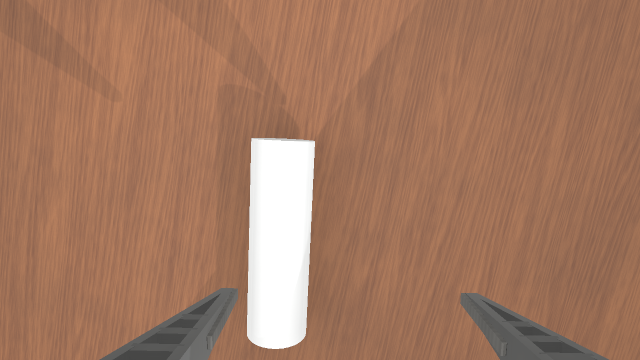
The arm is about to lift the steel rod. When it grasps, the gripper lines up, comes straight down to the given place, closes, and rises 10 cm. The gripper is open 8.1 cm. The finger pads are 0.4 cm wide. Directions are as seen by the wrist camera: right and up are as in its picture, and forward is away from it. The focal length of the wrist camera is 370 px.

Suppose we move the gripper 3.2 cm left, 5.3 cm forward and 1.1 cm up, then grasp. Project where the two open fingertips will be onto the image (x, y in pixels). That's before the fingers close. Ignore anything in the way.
[198, 239] and [357, 242]

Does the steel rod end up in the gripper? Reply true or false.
false

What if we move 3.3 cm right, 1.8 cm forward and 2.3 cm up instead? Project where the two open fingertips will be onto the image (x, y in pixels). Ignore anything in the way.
[326, 223] and [523, 227]
